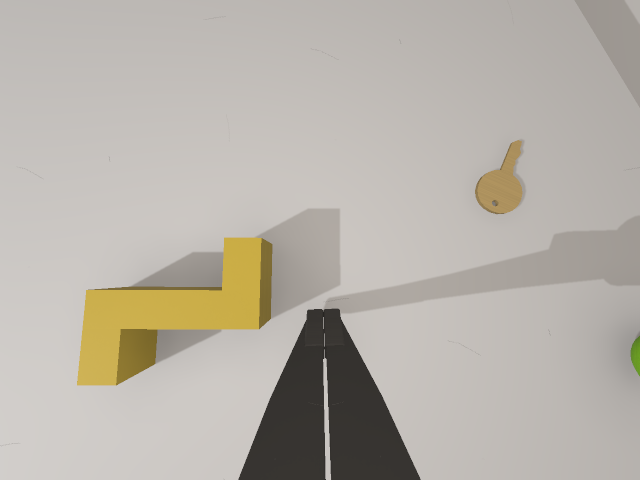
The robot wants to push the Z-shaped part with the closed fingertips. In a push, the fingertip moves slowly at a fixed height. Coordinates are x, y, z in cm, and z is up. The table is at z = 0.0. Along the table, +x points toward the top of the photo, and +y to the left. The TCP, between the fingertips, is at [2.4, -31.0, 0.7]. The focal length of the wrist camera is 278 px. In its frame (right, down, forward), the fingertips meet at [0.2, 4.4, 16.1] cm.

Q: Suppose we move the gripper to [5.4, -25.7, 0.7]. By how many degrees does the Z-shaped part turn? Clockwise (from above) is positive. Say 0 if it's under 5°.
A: -16

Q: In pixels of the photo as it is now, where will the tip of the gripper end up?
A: [234, 262]

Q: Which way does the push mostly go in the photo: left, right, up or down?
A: left

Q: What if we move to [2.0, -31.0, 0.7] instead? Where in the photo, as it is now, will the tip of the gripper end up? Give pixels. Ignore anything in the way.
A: [323, 322]

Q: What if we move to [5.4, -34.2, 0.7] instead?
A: [377, 263]
